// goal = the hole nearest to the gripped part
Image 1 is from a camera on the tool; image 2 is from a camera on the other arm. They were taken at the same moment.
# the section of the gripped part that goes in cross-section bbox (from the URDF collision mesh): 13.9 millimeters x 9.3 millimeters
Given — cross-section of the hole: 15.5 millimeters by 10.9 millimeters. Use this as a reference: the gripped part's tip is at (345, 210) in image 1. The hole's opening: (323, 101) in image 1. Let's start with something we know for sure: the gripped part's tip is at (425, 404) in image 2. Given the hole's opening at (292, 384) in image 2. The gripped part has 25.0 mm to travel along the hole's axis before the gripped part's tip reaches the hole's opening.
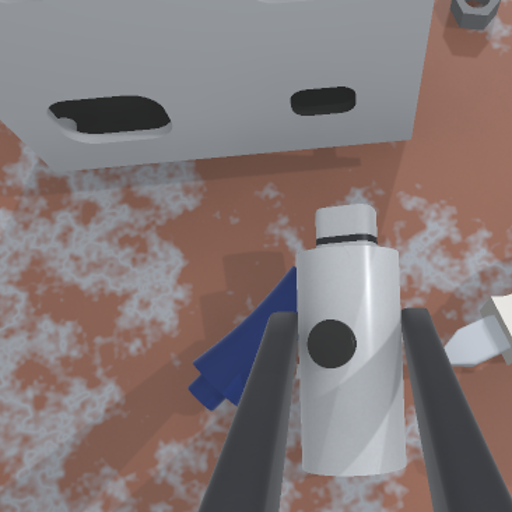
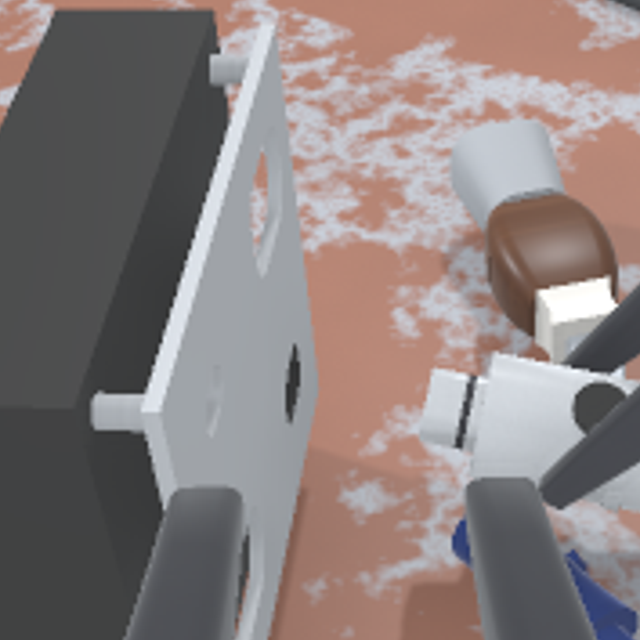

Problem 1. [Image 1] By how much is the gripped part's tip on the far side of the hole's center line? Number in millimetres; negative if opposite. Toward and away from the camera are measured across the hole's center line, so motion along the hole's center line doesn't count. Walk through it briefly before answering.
Image 1: tip at (345, 210), hole at (323, 101)
Image 2: tip at (425, 404), hole at (292, 384)
Let g be the gap along the axis, d the offset away from image 1's camera, and s the offset to the right in image 1
s ≈ 2.6 mm
In image 1 it looks 24.6 mm out along the axis: 0.84 g + 0.54 d - 0.01 s = 24.6
In image 2 it looks 2.9 mm across the axis (down is positive): 0.73 d - 0.69 s = 2.9
Solving: g = 25.2 mm, d = 6.4 mm
=> 6.4

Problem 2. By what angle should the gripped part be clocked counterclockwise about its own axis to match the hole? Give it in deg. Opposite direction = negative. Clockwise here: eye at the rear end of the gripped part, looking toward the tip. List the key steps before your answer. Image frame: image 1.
Across its tip, its midline runs from (320, 213) to (372, 206)
Matched to the hole, that would run from (318, 210) to (373, 209)
So it's rolled about 20° counterclockwise
=> -20

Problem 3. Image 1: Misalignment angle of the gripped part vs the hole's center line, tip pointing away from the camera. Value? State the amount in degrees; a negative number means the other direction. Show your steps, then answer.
If it were straight, the gripped part would be seen about 67° from end-on
It's seen about 76° from end-on
Its rear end leans 76 - 67 = 9° away from the camera, so its tip points toward the camera
=> -9

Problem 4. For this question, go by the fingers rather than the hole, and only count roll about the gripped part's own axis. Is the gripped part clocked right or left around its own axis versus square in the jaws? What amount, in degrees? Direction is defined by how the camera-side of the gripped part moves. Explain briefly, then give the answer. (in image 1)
Across its tip, its midline runs from (320, 213) to (372, 206)
Square in the fingers, that would run from (318, 210) to (373, 209)
So it's rolled about 20° left
=> 20° left

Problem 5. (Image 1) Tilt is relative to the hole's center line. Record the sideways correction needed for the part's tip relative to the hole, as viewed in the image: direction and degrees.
Left, 4°

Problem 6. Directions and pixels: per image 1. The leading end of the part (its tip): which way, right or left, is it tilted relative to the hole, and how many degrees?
Right, 4°
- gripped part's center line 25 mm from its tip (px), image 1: (349, 314)
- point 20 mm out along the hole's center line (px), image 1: (331, 179)
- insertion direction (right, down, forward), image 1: [-0.10, -0.97, 0.20]
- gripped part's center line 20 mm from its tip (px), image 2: (527, 424)
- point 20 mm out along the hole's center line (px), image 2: (397, 387)
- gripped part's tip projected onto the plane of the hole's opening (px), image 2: (298, 399)
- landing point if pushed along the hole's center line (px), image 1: (335, 115)
